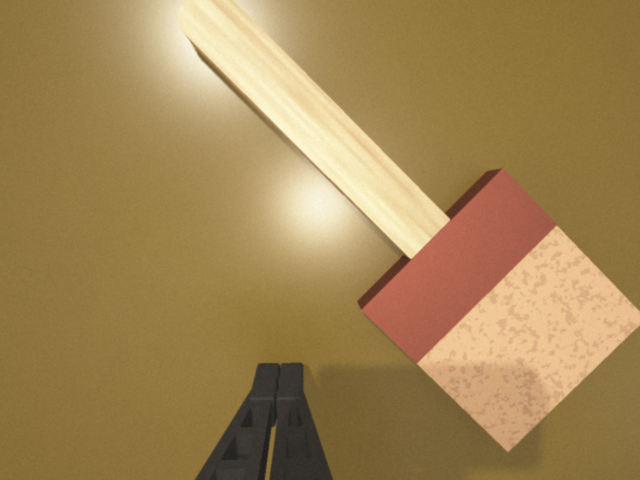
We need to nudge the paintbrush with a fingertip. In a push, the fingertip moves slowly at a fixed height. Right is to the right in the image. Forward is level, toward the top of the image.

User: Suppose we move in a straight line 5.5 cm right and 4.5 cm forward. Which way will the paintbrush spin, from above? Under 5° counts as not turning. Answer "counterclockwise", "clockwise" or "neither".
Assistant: neither

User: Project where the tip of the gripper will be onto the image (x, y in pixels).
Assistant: (442, 243)

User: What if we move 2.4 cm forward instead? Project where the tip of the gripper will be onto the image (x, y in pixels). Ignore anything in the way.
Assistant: (280, 305)

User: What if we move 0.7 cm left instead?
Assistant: (261, 375)

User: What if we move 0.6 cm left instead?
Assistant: (262, 375)

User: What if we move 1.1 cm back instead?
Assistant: (280, 407)
